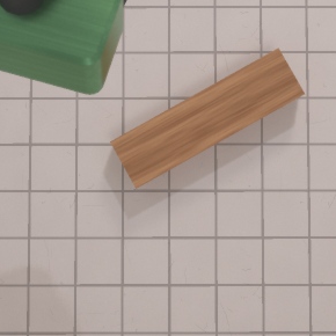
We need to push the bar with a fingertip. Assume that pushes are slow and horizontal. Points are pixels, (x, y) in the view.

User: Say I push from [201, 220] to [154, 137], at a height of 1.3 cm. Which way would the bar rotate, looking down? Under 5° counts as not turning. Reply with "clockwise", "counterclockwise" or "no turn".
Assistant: clockwise
